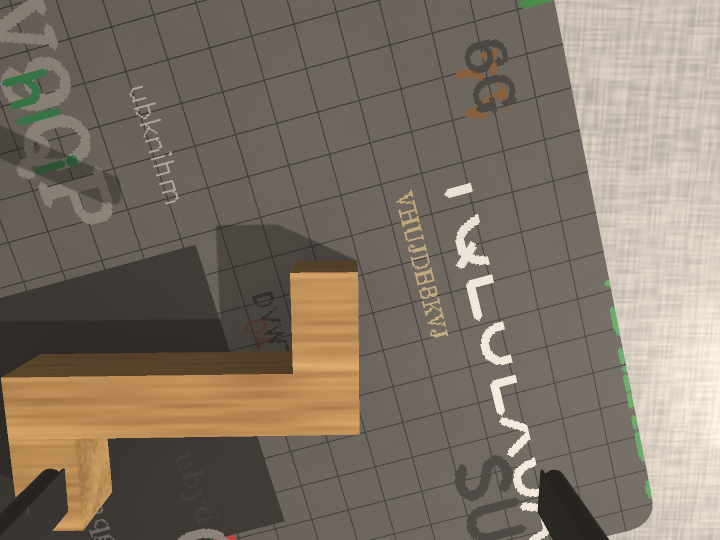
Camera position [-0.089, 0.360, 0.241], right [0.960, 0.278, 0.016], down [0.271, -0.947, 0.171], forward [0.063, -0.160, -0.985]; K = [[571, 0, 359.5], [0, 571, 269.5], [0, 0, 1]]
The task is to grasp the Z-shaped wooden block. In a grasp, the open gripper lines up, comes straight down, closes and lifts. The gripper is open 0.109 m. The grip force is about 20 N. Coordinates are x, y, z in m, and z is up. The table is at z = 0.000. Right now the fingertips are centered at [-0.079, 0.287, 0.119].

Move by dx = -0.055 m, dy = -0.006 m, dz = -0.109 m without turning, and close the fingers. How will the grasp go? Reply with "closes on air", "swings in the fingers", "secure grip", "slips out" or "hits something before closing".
hits something before closing

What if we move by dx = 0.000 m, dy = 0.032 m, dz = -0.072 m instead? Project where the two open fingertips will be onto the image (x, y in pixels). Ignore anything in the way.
[187, 291] and [501, 294]

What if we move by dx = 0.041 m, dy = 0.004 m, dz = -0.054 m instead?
[274, 420] and [606, 421]

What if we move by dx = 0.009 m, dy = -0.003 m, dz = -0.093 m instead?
[204, 372] and [481, 374]

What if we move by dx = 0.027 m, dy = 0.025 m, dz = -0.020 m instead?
[225, 387] and [640, 389]

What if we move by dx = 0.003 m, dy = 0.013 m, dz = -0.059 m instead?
[172, 357] and [502, 359]

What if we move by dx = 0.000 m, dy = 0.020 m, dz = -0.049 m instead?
[157, 343] and [509, 346]

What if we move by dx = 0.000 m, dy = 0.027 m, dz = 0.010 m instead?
[70, 397] and [596, 399]
